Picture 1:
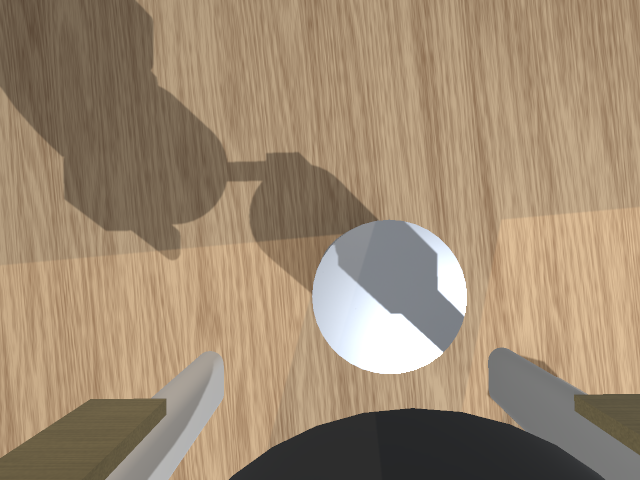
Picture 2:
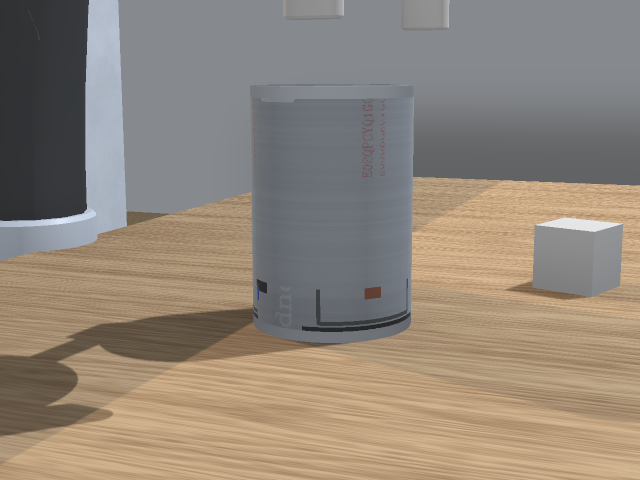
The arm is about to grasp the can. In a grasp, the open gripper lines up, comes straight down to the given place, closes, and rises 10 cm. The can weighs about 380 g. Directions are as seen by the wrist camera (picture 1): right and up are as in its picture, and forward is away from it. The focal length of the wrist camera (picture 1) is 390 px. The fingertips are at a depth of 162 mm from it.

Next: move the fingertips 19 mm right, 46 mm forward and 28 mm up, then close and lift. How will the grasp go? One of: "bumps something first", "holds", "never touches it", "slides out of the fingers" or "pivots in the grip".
holds
